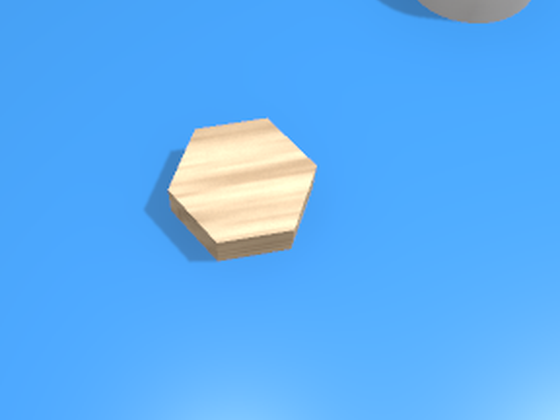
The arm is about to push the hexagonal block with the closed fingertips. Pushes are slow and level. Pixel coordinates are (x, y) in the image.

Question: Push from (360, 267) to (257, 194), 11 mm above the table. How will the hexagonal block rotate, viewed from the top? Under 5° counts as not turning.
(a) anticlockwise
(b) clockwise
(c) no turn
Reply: c
